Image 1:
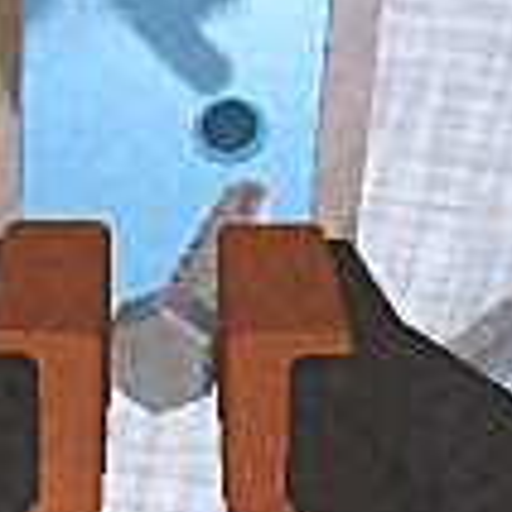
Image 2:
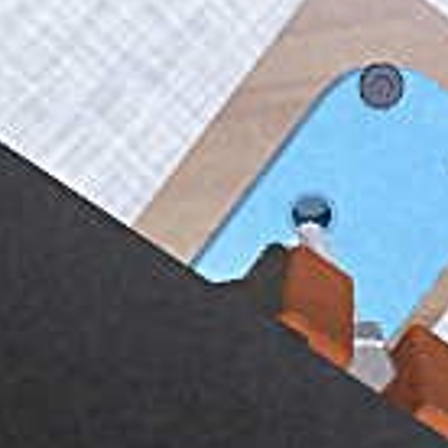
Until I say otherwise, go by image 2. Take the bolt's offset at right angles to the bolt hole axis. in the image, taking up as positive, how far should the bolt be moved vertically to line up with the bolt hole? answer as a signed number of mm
+0.8 mm

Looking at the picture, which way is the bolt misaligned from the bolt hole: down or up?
Down

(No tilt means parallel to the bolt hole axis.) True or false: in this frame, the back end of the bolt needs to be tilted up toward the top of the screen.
True

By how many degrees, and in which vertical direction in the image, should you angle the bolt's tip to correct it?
16° down

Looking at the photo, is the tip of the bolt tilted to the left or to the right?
To the left.
